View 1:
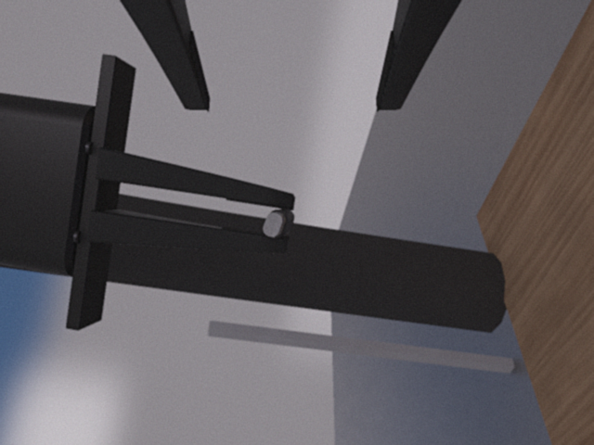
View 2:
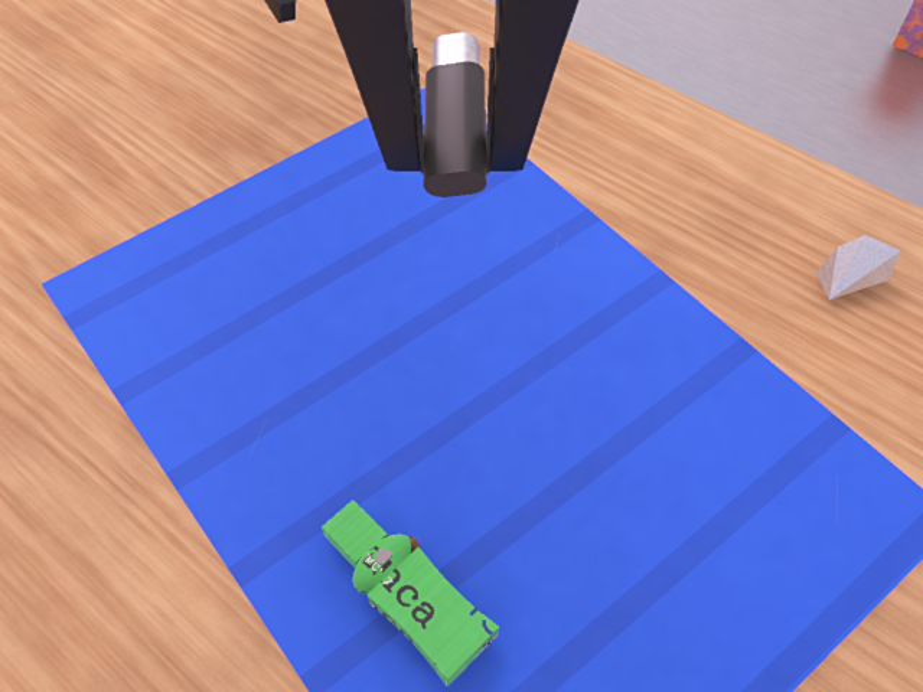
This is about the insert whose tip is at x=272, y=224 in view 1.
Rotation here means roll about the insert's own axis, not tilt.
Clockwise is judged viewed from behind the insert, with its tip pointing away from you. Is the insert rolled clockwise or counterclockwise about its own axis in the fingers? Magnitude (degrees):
Counterclockwise, 12°
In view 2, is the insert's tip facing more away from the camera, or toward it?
Away
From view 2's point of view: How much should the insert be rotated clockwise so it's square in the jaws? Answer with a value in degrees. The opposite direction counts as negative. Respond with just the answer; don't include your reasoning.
12
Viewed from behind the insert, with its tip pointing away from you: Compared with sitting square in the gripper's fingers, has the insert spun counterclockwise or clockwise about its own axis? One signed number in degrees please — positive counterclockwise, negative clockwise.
12
